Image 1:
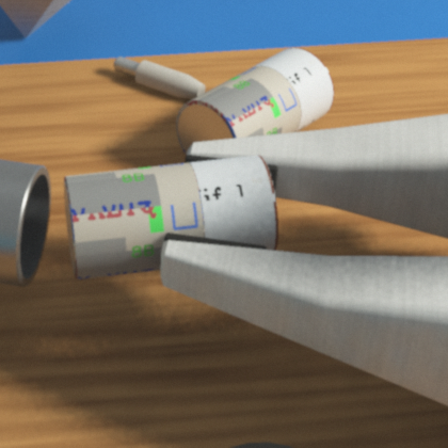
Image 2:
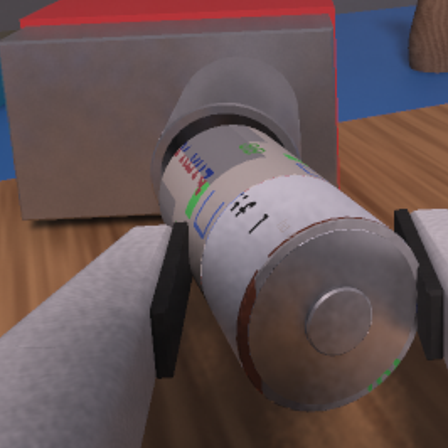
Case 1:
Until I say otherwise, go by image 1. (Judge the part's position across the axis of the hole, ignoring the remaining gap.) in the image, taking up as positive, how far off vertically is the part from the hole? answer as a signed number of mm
+0.9 mm

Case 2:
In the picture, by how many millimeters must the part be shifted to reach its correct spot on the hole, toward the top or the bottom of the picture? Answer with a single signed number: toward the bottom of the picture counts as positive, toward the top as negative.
+0.9 mm

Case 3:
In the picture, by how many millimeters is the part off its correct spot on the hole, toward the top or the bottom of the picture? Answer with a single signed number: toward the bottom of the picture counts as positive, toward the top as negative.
-0.9 mm

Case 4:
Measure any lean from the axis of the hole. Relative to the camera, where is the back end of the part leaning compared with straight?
Away from the camera

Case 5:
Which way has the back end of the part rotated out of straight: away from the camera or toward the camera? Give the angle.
Away from the camera, 15°

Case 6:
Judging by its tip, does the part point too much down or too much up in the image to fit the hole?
down
